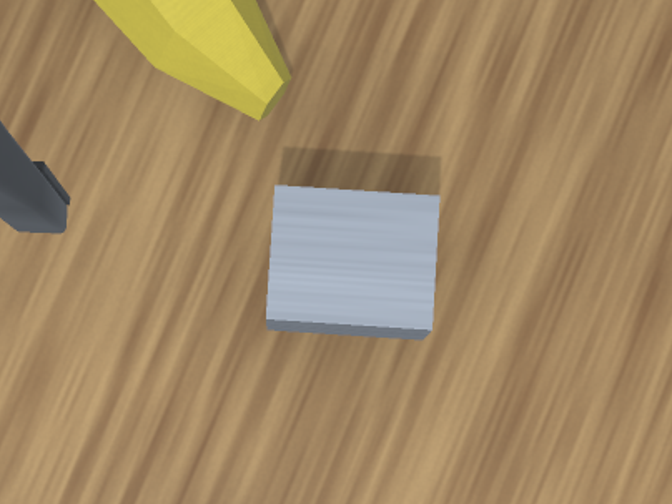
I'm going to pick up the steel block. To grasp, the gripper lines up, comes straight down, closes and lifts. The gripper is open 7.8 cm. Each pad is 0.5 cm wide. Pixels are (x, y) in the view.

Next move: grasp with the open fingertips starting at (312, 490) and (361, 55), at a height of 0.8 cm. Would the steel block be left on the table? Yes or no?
No
